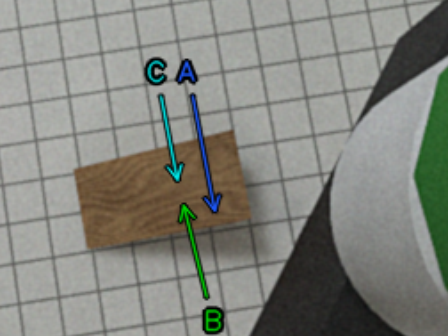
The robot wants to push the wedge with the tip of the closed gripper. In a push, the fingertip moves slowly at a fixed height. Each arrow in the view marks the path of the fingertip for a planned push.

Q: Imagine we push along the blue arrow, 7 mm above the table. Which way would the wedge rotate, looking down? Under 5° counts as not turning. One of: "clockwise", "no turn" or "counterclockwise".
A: clockwise
